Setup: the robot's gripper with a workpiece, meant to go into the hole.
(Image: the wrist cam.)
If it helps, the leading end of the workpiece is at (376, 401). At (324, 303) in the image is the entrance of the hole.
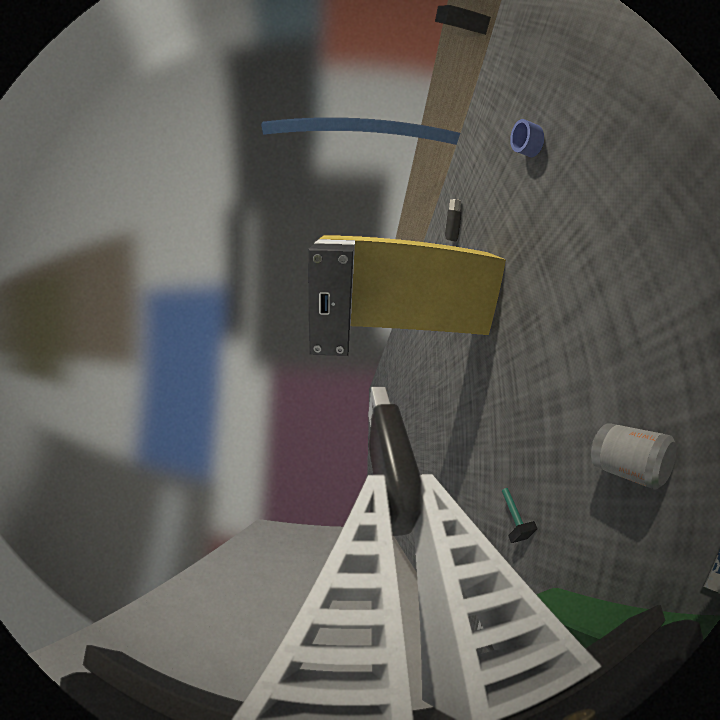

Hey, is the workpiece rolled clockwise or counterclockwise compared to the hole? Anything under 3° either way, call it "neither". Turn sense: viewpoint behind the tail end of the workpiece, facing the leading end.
neither
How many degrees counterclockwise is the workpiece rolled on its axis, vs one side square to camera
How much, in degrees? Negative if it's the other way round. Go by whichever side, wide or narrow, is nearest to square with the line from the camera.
-16
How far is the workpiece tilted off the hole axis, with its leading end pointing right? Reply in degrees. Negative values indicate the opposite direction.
-5
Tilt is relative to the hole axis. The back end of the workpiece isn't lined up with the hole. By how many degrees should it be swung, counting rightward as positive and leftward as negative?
-5°
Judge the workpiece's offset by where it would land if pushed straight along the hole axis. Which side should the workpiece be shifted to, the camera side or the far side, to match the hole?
The camera side, 2.1 mm.
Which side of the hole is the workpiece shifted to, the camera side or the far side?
The far side, 2.1 mm.
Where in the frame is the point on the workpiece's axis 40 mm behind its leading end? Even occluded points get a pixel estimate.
(402, 512)
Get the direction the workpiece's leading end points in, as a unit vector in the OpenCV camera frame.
[-0.10, -0.51, 0.85]
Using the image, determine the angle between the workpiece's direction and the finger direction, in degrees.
5°
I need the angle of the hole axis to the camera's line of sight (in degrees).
20°
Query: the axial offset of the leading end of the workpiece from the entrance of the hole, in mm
83.9 mm
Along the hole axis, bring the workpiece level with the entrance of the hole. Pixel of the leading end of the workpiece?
(367, 311)
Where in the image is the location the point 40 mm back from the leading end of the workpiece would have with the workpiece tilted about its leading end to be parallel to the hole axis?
(386, 512)
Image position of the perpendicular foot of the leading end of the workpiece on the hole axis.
(298, 389)
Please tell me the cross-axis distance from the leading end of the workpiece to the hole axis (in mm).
25.5 mm
